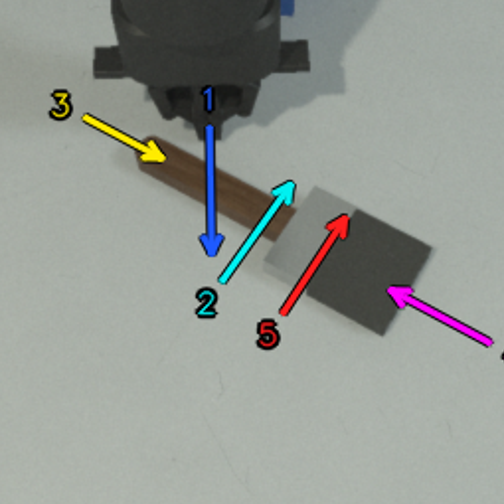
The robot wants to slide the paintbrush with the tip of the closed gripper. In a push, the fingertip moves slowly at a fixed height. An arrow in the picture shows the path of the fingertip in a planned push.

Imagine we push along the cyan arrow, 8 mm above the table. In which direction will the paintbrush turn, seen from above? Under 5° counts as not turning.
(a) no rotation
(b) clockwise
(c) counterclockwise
b
